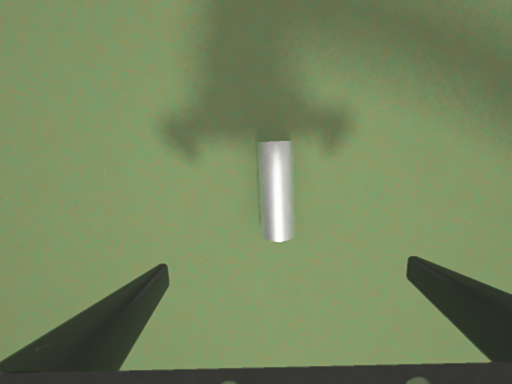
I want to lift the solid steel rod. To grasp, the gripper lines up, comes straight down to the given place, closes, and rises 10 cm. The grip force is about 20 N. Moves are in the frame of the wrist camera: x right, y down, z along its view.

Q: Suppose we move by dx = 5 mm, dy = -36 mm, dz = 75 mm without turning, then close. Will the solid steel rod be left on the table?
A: Yes.

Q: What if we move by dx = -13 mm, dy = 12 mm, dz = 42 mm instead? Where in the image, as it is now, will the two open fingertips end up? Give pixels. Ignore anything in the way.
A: (172, 269) and (342, 264)

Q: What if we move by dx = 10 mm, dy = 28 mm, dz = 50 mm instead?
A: (212, 291) and (374, 286)

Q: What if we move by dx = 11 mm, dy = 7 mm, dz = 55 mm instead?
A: (214, 257) and (371, 252)
